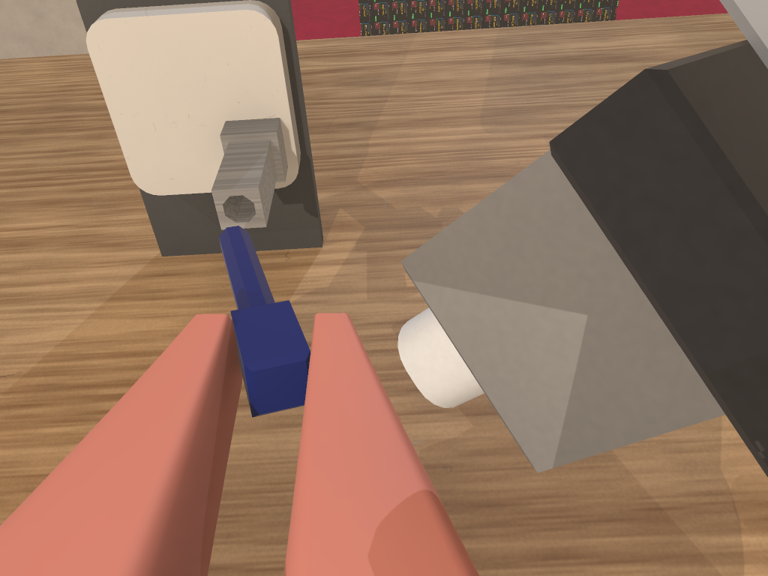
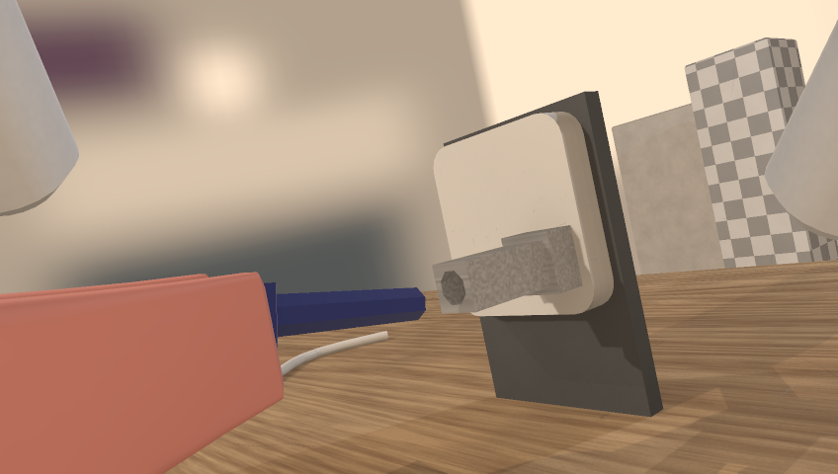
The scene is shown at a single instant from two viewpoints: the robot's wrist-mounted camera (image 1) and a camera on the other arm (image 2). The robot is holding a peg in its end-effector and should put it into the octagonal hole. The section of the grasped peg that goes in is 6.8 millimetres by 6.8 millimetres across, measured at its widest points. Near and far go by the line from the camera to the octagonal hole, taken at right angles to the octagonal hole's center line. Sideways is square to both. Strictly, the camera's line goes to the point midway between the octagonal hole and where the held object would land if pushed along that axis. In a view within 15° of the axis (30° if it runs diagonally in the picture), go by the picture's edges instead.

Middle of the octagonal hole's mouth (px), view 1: (239, 209)
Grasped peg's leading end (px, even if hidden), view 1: (234, 239)
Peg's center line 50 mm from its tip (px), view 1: (270, 350)
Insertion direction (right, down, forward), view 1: [-0.02, -0.63, 0.78]
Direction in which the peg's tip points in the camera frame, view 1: [-0.32, -0.44, 0.84]
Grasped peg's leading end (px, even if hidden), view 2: (413, 303)
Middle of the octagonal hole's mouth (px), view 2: (452, 288)
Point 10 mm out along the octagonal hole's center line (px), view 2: (418, 298)
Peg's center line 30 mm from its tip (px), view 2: (313, 312)
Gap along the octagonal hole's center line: 12.0 mm
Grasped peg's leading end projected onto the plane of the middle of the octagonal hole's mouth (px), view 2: (455, 291)
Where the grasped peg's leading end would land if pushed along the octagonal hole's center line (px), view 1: (242, 211)
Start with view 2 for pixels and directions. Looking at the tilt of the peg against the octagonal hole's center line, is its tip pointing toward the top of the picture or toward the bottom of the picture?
Down
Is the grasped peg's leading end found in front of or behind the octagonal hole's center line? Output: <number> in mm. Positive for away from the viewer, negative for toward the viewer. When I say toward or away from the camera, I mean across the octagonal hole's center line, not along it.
-0.4
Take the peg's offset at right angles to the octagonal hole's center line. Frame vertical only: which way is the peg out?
Toward the bottom
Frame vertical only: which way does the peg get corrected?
Toward the top
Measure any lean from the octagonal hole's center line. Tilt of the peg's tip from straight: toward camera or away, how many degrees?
Away, 19°
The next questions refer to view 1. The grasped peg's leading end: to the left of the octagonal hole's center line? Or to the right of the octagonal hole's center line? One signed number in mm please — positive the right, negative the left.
+0.8
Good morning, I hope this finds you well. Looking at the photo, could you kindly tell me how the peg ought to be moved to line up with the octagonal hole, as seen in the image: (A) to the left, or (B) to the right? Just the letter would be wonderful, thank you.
A
